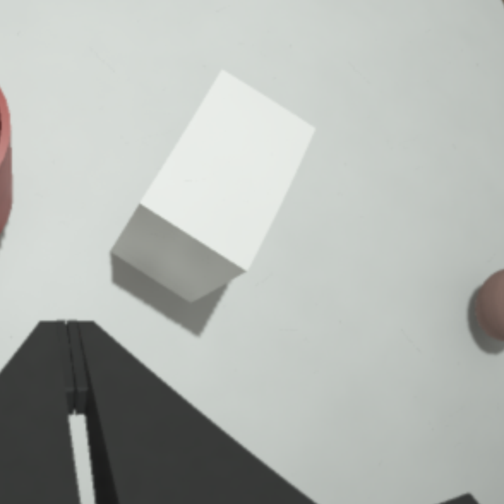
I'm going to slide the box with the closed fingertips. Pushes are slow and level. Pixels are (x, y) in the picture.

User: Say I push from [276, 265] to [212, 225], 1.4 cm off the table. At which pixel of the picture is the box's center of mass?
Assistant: [207, 195]

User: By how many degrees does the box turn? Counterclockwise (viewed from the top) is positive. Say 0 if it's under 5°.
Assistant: 0
